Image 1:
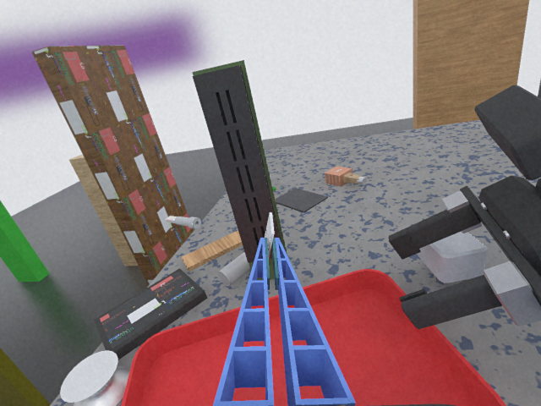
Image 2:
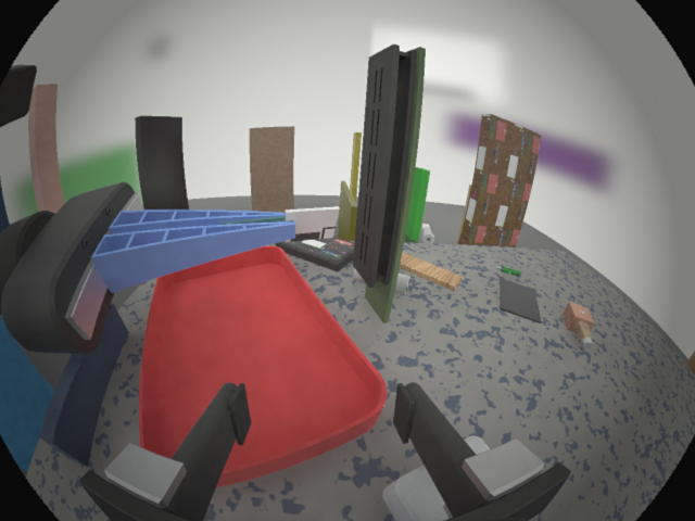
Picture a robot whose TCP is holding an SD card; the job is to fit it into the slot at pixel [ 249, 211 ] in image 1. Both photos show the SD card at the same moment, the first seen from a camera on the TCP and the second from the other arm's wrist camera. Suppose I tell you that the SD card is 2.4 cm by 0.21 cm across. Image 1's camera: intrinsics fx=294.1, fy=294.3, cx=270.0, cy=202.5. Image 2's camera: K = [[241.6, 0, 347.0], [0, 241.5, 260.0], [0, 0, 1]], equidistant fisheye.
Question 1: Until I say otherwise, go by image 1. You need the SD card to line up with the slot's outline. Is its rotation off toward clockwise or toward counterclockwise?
It's off toward clockwise.
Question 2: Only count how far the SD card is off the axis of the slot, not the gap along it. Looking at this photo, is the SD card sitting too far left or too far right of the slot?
It's sitting too far right.
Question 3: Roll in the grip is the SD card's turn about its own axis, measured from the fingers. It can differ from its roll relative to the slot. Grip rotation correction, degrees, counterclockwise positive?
+9°
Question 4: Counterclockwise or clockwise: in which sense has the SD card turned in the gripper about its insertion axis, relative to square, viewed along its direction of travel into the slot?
Clockwise
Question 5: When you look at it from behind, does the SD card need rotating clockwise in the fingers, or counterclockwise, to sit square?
counterclockwise
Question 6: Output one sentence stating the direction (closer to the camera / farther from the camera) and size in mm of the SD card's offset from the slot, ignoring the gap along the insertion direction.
The SD card is 1.4 mm closer to the camera.
